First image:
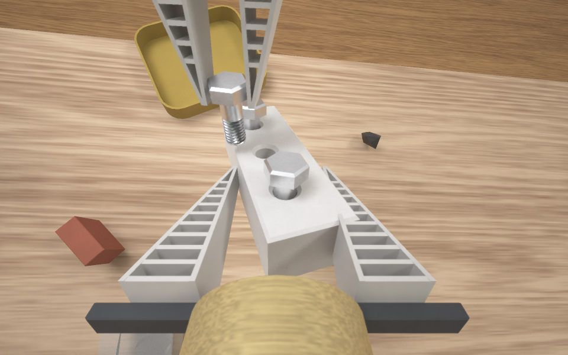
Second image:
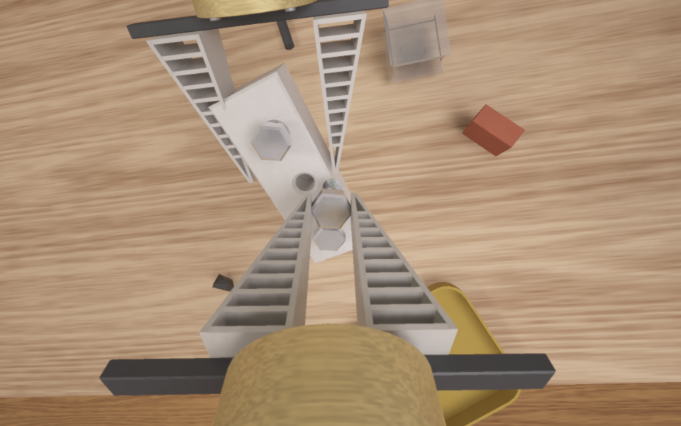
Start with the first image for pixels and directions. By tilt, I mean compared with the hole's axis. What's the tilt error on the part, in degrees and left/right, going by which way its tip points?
2° right
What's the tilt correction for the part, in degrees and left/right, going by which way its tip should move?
2° left
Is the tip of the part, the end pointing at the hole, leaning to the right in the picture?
Yes
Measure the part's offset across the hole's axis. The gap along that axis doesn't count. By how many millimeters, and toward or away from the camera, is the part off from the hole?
2 mm away from the camera.
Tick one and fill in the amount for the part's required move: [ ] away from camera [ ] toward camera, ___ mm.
Toward camera, 2 mm
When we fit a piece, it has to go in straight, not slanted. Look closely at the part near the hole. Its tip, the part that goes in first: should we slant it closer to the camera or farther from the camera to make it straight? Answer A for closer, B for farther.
A
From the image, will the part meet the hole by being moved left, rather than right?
No
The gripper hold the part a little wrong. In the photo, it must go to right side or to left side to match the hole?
Right side
